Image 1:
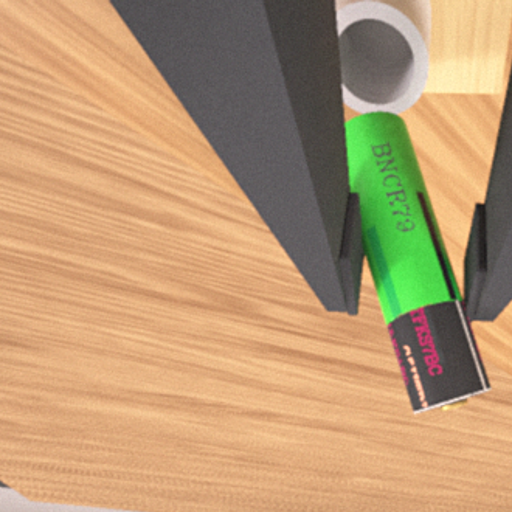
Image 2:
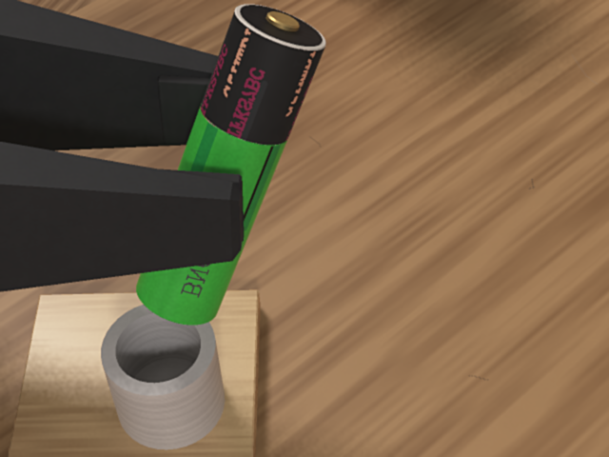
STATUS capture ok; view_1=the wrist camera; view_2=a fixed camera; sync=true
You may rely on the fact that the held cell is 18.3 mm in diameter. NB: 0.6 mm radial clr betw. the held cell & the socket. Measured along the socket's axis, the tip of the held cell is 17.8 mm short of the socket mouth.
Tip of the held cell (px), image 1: (369, 137)
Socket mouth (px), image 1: (374, 64)
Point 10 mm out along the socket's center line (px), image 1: (371, 89)
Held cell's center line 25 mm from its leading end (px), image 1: (400, 236)
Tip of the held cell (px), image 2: (176, 299)
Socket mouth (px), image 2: (158, 346)
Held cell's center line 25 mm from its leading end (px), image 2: (213, 202)
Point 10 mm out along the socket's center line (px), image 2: (152, 320)
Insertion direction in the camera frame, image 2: [0.04, 0.66, 0.75]
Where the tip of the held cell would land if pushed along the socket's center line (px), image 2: (186, 347)
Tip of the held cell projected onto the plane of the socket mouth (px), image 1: (375, 91)
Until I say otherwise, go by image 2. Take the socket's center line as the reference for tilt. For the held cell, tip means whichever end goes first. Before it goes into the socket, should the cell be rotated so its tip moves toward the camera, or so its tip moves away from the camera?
It should be rotated so its tip moves away from the camera.
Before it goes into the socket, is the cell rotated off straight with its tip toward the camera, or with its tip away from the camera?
It's rotated with its tip toward the camera.
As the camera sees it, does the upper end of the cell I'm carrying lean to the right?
Yes
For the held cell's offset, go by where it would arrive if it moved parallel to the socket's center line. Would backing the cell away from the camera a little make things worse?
No
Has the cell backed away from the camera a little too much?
No
